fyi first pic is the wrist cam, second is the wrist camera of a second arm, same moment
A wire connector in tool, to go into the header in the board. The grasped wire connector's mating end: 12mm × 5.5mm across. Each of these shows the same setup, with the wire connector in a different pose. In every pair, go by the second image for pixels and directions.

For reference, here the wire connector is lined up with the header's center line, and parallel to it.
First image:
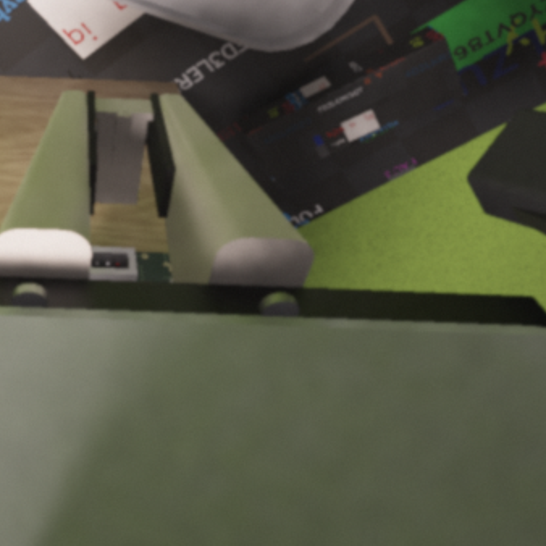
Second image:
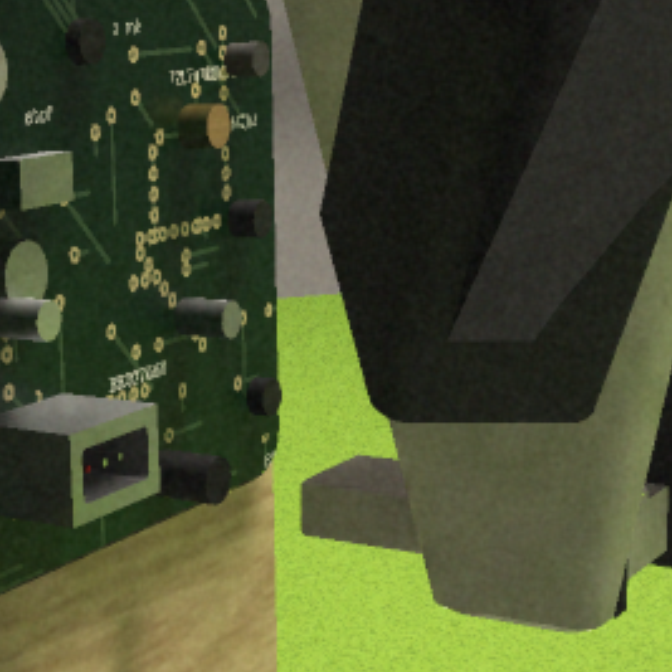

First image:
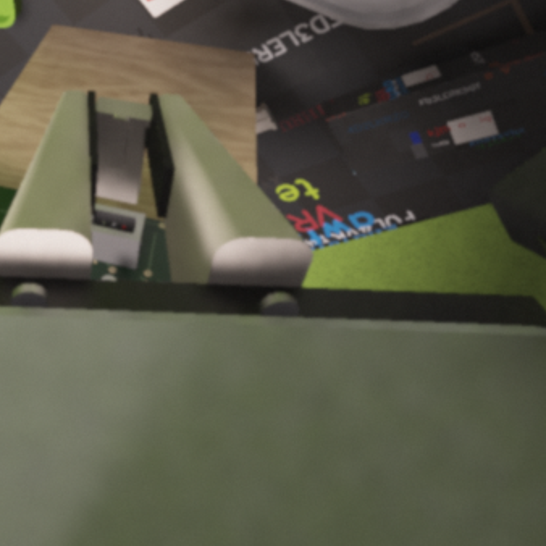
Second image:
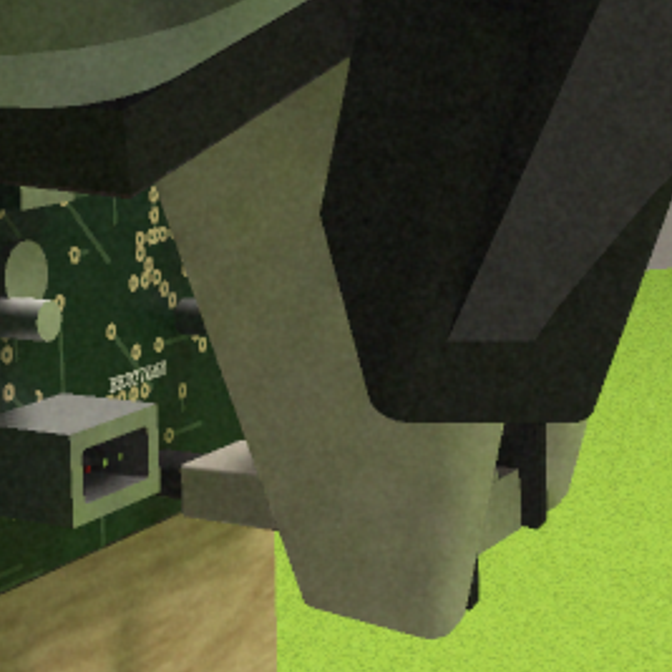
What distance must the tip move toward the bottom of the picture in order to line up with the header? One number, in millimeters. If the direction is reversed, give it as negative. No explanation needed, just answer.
0
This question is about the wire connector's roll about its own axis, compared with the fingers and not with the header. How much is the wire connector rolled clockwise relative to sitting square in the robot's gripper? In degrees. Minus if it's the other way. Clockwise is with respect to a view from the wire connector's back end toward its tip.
14.3
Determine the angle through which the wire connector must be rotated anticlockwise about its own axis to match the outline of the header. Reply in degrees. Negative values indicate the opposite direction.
0.0
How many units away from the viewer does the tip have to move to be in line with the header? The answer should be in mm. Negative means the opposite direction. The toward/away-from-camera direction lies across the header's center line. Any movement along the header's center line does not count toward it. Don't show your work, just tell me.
0
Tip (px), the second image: (210, 477)
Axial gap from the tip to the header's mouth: 12 mm

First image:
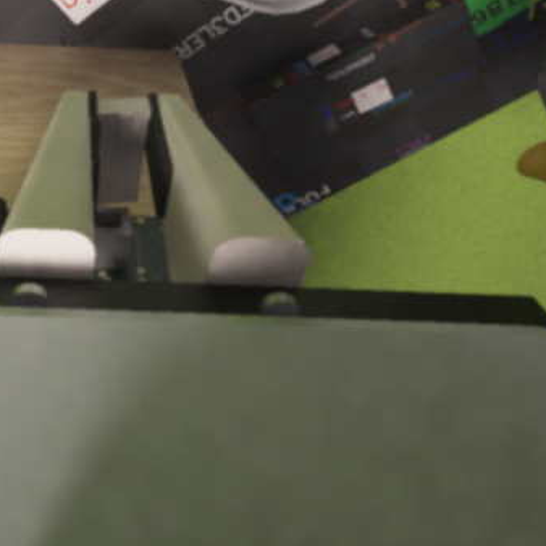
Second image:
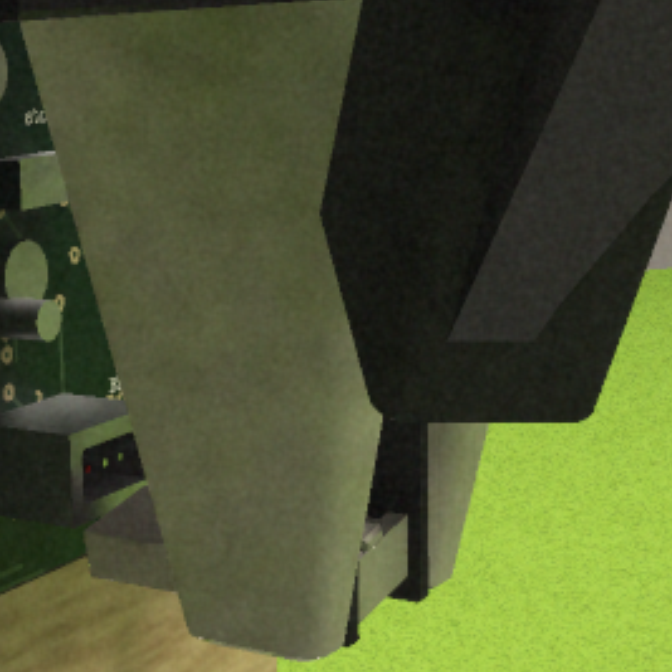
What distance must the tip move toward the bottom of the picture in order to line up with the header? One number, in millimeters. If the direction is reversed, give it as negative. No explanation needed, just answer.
-7
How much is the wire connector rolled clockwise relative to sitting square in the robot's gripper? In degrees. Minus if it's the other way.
-10.2
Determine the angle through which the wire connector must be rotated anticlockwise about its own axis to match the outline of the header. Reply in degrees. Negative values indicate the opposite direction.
-10.2
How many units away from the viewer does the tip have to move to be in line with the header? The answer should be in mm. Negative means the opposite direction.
2
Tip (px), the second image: (116, 530)
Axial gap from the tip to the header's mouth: 3 mm

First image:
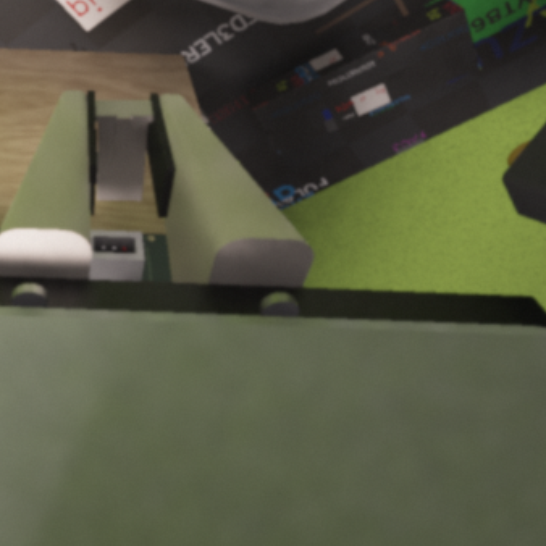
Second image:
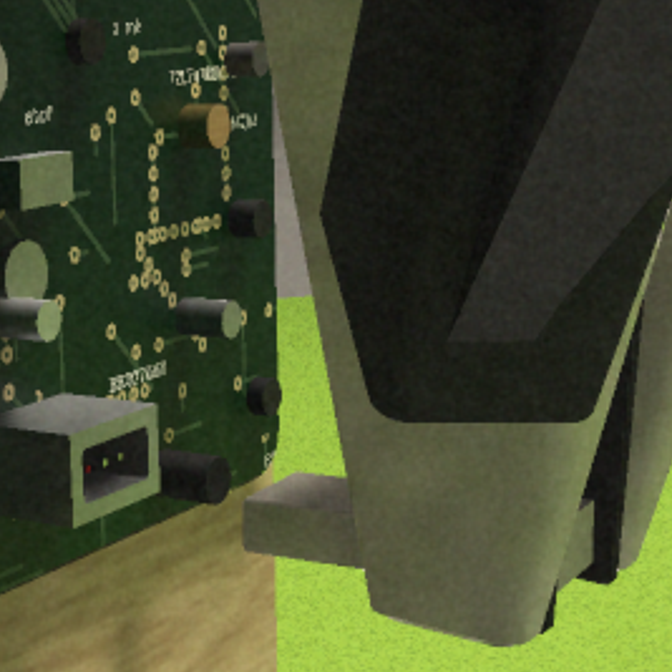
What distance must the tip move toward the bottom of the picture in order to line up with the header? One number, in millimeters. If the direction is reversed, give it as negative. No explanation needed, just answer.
-2
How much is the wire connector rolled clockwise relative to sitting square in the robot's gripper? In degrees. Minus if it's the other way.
0.0
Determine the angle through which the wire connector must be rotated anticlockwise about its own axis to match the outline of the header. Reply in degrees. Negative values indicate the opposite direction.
0.0
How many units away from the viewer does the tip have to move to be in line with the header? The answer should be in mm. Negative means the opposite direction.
-1
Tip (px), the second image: (269, 510)
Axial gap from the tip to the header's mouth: 18 mm

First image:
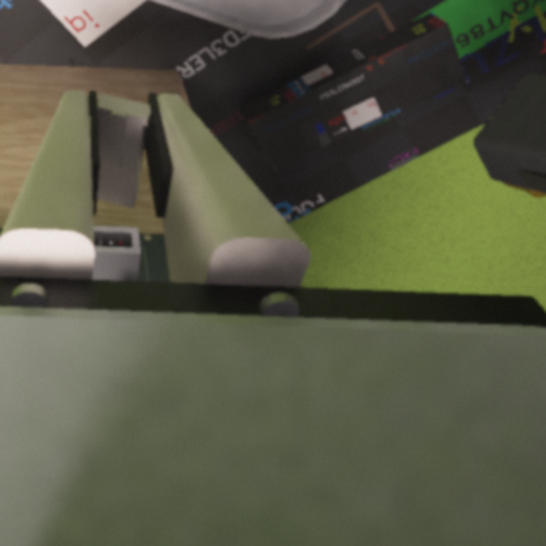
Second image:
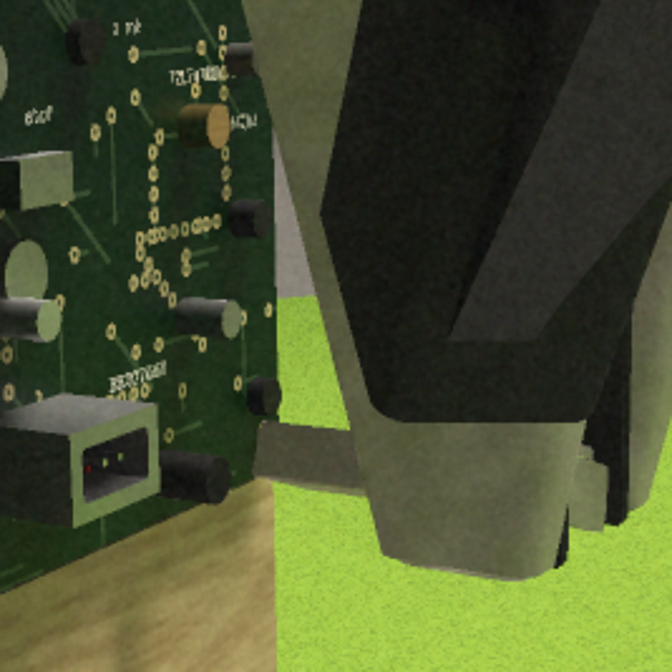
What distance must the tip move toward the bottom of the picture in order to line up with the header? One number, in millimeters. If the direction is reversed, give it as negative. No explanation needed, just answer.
3
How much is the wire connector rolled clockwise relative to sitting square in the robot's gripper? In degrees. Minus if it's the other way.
20.3
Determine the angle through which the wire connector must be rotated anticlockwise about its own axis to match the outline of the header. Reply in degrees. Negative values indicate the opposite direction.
20.3
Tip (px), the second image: (283, 455)
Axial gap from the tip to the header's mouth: 19 mm

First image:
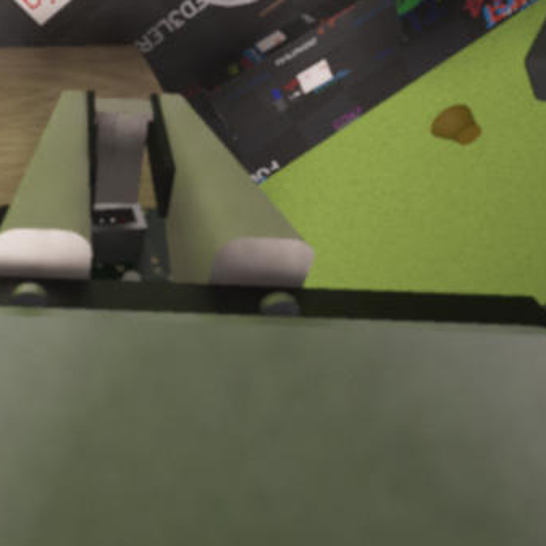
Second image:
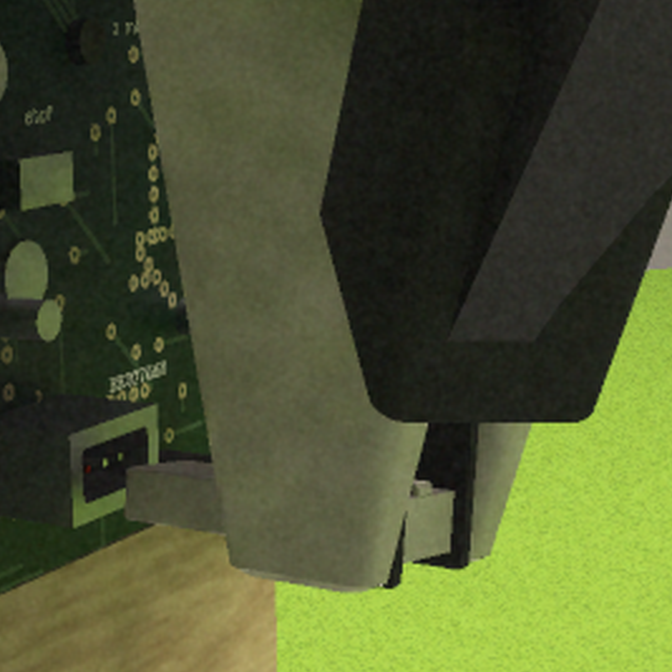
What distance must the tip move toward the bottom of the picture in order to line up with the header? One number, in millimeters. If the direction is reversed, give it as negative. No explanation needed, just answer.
-2
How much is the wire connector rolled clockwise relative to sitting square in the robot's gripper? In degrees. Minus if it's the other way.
0.0
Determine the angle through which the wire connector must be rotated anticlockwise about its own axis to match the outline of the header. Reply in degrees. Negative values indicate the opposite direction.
9.3
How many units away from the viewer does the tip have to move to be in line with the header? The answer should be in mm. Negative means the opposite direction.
0
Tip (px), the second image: (155, 488)
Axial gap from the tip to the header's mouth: 5 mm
